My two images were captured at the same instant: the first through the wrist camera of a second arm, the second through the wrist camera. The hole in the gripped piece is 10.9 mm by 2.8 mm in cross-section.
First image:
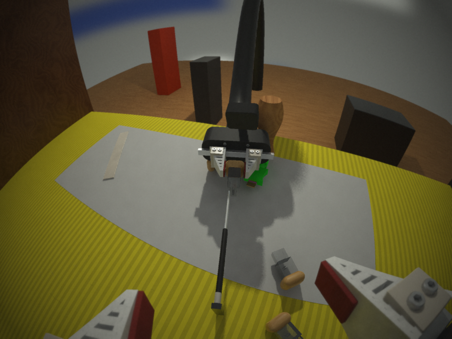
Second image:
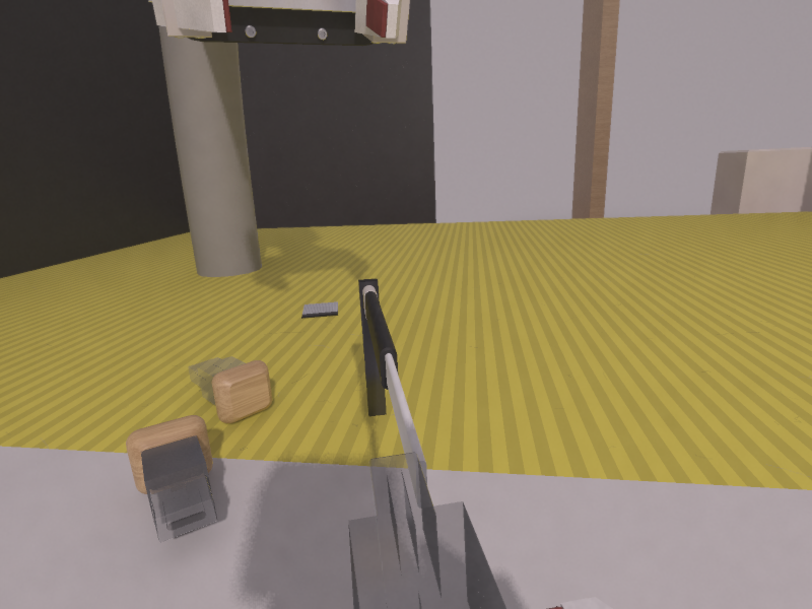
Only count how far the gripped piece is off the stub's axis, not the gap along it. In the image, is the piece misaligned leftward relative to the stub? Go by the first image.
No
